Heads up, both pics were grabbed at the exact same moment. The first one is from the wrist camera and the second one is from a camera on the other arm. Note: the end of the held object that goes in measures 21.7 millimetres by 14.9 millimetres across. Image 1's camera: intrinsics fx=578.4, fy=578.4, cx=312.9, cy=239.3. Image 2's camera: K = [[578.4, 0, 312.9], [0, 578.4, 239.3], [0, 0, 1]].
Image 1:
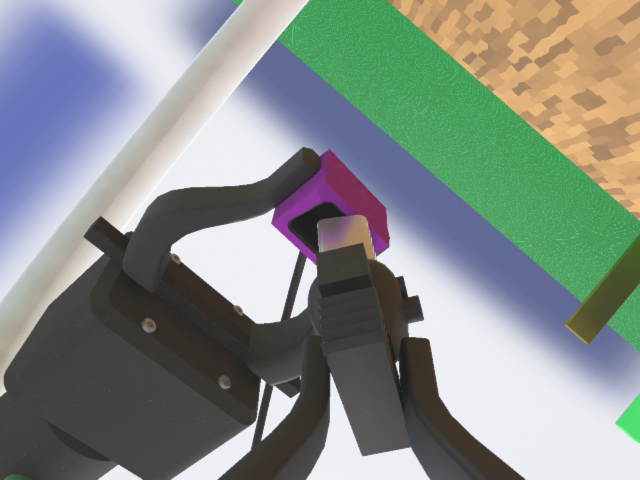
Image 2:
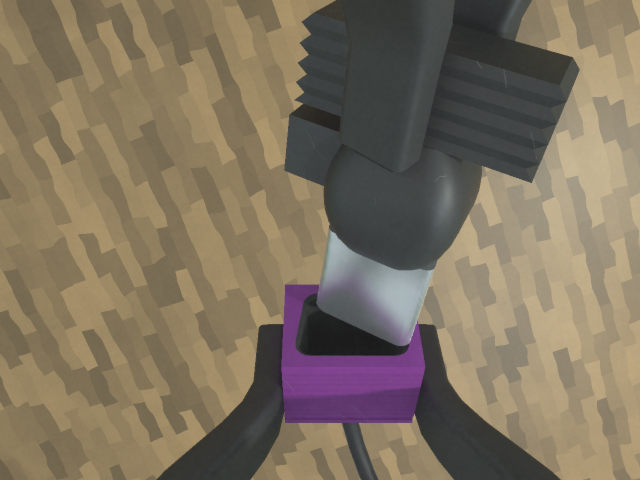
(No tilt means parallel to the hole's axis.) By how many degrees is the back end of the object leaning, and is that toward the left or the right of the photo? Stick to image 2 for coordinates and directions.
6°, toward the right.
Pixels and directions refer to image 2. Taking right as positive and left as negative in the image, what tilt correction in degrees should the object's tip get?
6°
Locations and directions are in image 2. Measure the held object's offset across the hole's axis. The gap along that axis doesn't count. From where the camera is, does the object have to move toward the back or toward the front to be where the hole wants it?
front
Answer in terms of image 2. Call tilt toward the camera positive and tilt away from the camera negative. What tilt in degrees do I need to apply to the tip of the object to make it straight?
-4°
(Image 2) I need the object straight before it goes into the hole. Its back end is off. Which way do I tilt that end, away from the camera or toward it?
Toward the camera.
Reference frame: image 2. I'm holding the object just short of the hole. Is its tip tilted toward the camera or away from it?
Toward the camera.
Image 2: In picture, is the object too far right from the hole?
Yes
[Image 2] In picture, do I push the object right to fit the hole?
No
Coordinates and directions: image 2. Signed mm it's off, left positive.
-4 mm
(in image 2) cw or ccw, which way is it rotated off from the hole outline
cw
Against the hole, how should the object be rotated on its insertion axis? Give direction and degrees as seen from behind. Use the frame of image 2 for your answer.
Anticlockwise 28°
